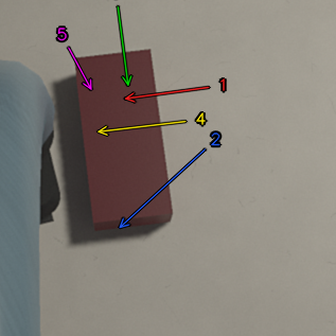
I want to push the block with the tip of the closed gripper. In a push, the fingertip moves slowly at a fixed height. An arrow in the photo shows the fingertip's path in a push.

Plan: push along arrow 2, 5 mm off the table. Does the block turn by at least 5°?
Yes.
